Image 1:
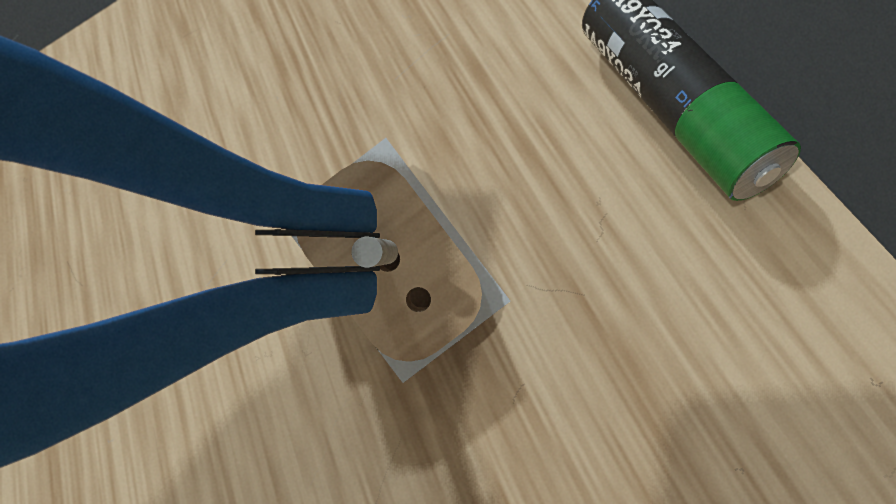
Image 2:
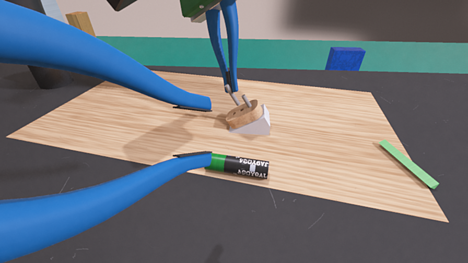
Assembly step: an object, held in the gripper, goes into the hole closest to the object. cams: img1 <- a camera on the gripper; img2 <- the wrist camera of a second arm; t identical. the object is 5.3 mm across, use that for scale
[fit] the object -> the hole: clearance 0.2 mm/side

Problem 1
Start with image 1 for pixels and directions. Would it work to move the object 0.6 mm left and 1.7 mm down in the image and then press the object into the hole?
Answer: Yes. It's already straight, so go ahead.
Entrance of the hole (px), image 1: [387, 259]
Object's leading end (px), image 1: [385, 252]
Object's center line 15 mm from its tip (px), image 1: [377, 252]
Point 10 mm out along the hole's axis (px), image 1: [382, 259]
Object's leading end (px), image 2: [238, 104]
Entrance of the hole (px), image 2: [241, 110]
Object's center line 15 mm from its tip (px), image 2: [232, 95]
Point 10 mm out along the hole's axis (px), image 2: [237, 104]
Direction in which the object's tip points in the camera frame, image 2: [0.51, 0.71, 0.48]
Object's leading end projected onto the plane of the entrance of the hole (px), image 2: [242, 110]
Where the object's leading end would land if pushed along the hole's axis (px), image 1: [390, 252]

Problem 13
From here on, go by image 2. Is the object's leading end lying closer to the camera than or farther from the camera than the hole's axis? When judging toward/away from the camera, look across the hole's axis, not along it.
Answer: Closer

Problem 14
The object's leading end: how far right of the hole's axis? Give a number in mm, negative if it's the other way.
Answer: 0.4

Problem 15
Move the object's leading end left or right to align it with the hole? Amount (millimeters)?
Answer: 0.4 mm left
